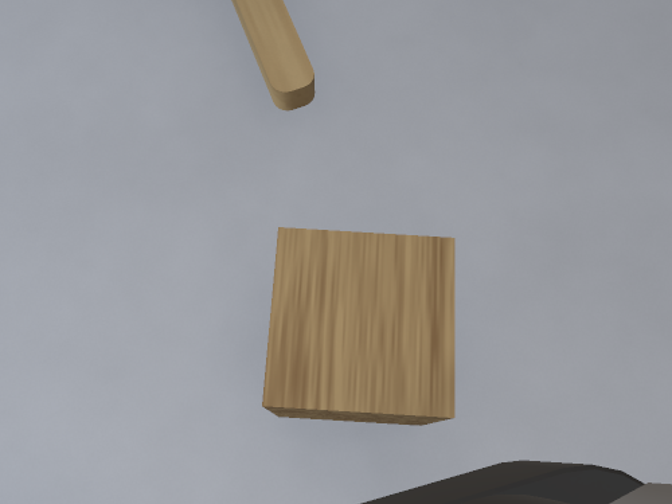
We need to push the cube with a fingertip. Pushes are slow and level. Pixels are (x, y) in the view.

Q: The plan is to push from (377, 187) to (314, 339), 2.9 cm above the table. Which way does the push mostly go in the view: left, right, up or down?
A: down

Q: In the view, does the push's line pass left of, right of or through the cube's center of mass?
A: Left of it

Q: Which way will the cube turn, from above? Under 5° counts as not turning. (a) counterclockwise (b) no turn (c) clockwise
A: a
